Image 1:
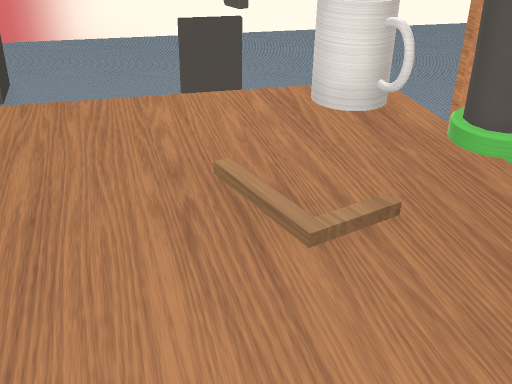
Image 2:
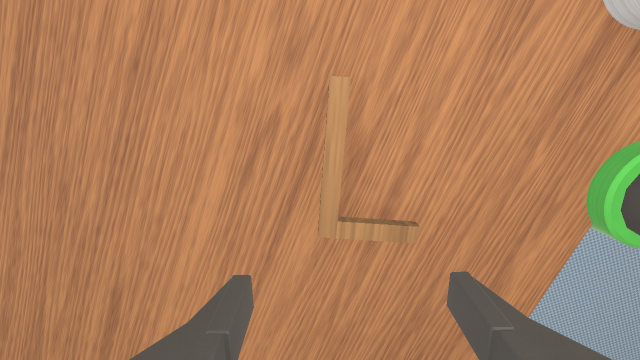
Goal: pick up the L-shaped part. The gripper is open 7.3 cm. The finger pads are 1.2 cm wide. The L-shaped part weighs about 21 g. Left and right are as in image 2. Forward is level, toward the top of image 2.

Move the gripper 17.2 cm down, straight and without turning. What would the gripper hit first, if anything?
The table

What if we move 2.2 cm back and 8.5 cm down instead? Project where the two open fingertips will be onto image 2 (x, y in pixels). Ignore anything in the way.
(281, 241) and (393, 239)

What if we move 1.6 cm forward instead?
(250, 252) and (453, 249)

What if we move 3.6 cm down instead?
(268, 245) and (418, 243)
